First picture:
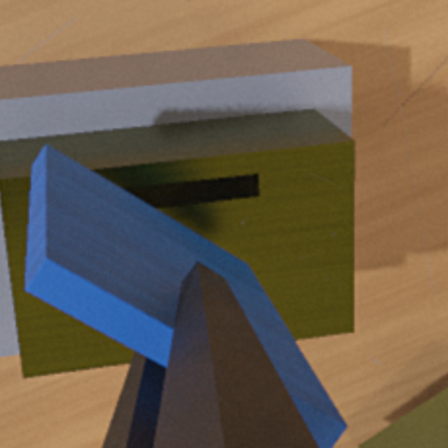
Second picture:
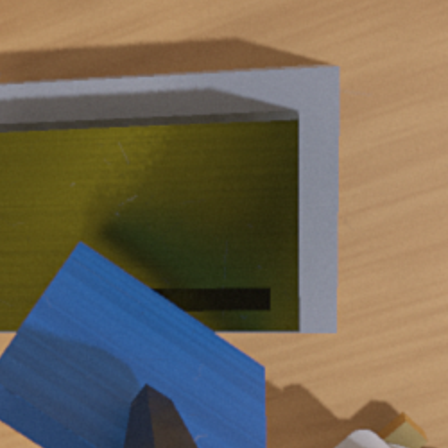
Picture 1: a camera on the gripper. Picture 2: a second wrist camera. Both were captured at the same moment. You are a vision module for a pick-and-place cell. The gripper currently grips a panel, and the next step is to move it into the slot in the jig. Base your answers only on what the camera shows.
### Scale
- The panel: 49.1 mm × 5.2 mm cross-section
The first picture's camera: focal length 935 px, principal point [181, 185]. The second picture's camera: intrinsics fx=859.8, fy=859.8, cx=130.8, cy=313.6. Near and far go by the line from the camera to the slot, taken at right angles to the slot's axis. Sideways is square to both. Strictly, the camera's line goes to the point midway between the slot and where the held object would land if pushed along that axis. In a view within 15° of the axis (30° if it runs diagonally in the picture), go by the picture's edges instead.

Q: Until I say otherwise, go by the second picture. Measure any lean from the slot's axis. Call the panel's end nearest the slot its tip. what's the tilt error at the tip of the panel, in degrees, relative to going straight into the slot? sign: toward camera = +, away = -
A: +3°
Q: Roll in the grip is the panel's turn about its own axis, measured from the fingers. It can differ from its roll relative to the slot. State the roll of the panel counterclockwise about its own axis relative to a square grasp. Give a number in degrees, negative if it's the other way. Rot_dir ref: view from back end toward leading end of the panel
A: 0
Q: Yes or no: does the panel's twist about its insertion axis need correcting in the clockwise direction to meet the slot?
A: No
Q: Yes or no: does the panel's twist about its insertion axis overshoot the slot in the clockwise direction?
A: Yes
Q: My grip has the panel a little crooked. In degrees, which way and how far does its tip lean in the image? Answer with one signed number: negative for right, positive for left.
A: 4°
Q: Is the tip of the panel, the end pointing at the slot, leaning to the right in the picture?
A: No
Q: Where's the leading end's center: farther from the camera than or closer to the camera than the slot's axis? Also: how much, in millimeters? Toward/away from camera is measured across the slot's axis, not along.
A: 1.1 mm closer
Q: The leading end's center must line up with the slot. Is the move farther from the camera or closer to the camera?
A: farther
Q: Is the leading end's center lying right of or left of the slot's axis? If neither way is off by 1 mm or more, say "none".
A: right
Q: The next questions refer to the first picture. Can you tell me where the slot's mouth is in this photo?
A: [147, 197]
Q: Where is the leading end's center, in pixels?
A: [143, 215]
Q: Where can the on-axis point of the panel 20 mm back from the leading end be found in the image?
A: [153, 246]
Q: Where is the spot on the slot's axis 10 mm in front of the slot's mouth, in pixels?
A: [154, 213]
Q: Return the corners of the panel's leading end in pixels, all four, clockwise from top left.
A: [45, 143], [247, 263], [233, 283], [32, 165]
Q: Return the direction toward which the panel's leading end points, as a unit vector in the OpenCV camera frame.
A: [-0.14, -0.25, 0.96]
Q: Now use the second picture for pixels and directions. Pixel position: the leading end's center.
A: [167, 313]
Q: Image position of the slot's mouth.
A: [162, 300]
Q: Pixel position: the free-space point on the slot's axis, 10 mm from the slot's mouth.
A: [156, 312]
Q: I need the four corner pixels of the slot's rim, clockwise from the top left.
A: [58, 289], [270, 287], [271, 311], [60, 311]
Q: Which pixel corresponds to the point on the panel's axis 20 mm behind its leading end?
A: [156, 349]
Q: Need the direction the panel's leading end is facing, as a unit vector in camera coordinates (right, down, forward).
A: [0.14, -0.36, 0.92]
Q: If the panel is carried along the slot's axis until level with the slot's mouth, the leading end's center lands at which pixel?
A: [173, 300]
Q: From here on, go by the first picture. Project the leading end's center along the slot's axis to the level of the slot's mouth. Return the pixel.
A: [136, 198]
